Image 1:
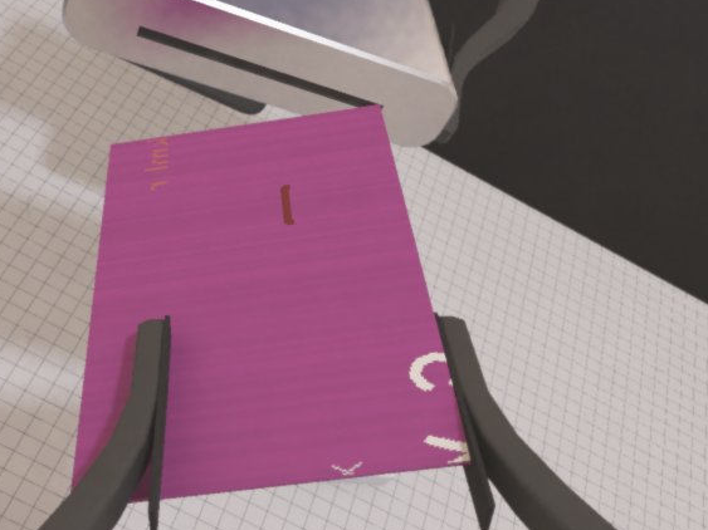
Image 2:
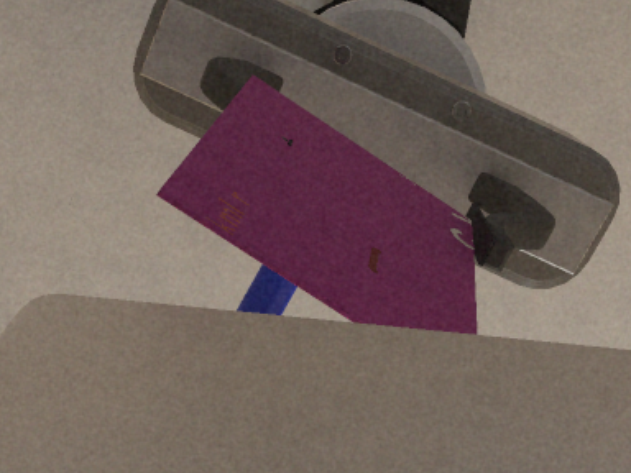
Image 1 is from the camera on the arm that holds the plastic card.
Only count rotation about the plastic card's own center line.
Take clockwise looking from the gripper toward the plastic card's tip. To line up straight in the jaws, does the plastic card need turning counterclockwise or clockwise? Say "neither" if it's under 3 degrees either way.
Clockwise
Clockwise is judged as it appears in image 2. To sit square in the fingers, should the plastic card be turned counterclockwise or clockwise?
Counterclockwise
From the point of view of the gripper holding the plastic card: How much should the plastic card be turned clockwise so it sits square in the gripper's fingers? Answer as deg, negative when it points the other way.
8
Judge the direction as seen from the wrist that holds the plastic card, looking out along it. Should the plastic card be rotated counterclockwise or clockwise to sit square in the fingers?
Clockwise
